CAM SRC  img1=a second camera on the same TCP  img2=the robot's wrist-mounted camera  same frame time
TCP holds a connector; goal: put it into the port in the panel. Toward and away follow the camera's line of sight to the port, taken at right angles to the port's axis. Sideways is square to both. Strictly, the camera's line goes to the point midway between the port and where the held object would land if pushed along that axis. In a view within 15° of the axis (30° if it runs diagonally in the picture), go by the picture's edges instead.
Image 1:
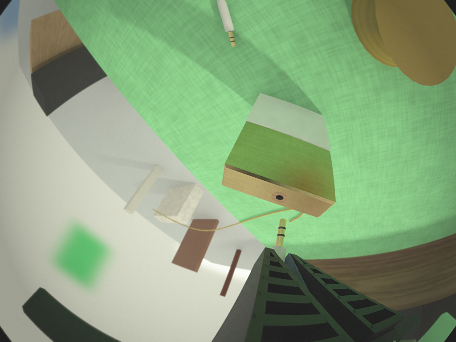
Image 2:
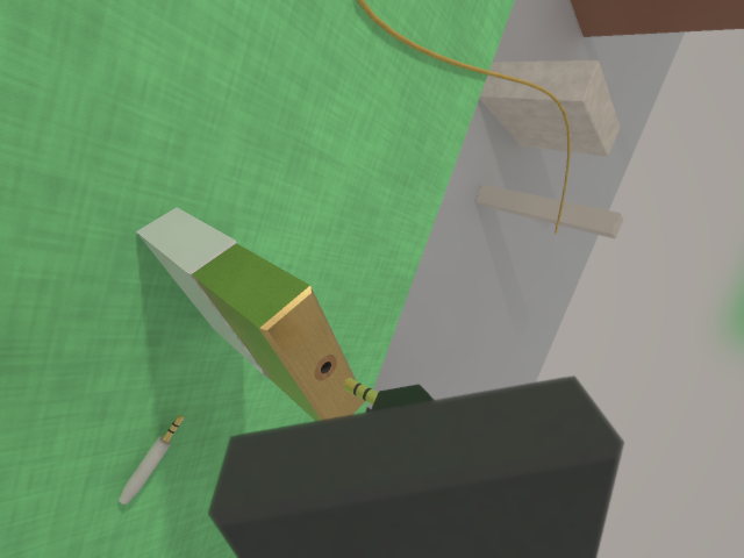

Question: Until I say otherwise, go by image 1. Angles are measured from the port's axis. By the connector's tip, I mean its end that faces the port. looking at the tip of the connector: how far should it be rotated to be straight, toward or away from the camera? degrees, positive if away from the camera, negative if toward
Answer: +7°
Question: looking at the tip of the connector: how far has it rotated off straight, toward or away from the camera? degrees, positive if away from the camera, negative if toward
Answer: -7°
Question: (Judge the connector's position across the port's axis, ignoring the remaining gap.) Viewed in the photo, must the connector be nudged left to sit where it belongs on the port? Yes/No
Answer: Yes
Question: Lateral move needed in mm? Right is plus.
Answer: -3.8 mm
